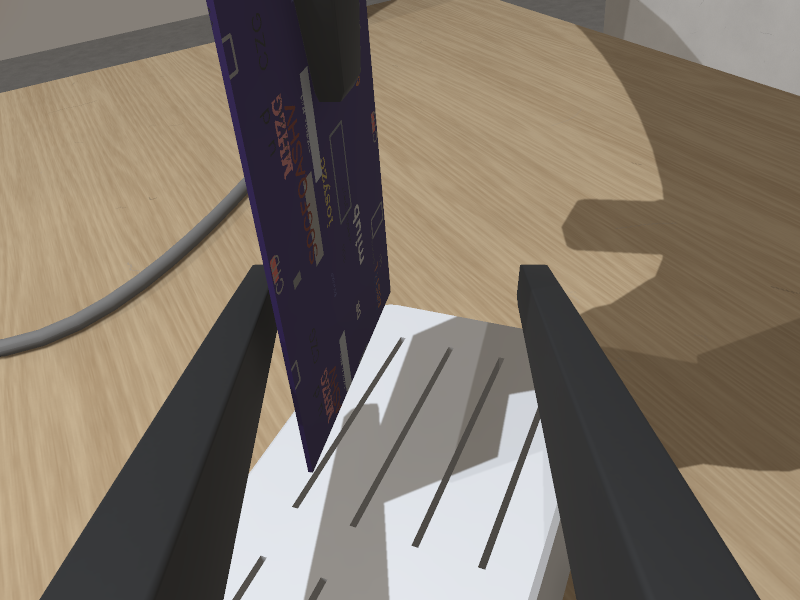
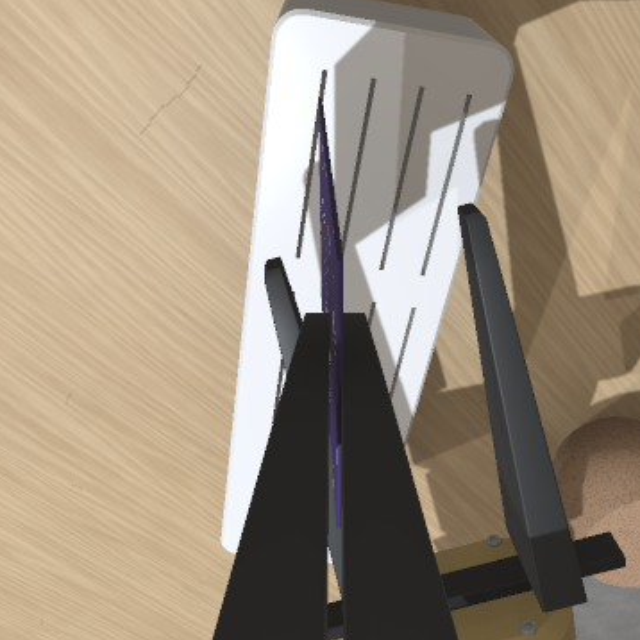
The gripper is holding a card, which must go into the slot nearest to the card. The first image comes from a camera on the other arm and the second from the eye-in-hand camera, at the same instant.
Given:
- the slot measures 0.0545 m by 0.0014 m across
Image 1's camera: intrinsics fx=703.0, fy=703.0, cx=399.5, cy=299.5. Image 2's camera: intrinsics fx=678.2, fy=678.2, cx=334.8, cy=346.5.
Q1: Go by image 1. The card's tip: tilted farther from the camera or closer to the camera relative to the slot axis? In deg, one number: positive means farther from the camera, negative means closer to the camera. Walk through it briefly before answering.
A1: If it were straight, the card would be seen about 48° from end-on
It's seen about 47° from end-on
Its rear end leans 48 - 47 = 1° closer to the camera, so its tip points farther from the camera
So: 1
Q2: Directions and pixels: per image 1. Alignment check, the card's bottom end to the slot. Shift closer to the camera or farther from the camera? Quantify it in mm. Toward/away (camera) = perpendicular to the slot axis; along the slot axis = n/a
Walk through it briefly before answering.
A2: Image 1: tip at (355, 369), slot at (355, 412)
Image 2: tip at (321, 204), slot at (310, 171)
Let g be the gap along the axis, d the offset away from image 1's camera, and s the offset to the right in image 1
s ≈ 1.6 mm
In image 1 it looks 8.5 mm out along the axis: 0.71 g + 0.71 d = 8.5
In image 2 it looks 8.1 mm out along the axis: 0.33 g - 0.83 d - 0.46 s = 8.1
Solving: g = 16.2 mm, d = -4.2 mm
So: 4.2 mm farther
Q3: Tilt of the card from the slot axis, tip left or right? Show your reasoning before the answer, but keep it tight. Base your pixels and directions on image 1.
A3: Tip at (355, 369)
50 mm back along its center line: (325, 147)
If it were straight, that would be at (314, 146)
The difference has a component of 10.1 px right
At about 6.11 px/mm, that's 10.1 / 6.11 = 1.7 mm
Its rear end leans asin(1.7 / 50) = 2° that way, so its tip points left
So: left
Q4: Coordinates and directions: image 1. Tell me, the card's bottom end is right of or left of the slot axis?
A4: right
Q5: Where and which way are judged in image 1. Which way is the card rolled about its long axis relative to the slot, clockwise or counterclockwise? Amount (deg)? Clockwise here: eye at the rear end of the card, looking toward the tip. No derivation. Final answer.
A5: 9° counterclockwise
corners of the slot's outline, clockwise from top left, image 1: (399, 339), (404, 340), (300, 505), (294, 503)
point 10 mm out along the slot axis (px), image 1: (349, 379)
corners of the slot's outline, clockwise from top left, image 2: (321, 73), (327, 74), (300, 255), (295, 255)
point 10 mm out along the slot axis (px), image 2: (309, 184)
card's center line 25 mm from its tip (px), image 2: (325, 245)
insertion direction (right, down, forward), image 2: [-0.01, -0.56, 0.83]
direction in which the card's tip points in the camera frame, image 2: [-0.05, -0.56, 0.83]
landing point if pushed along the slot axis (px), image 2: (321, 182)
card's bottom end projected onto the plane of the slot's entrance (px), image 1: (365, 424)
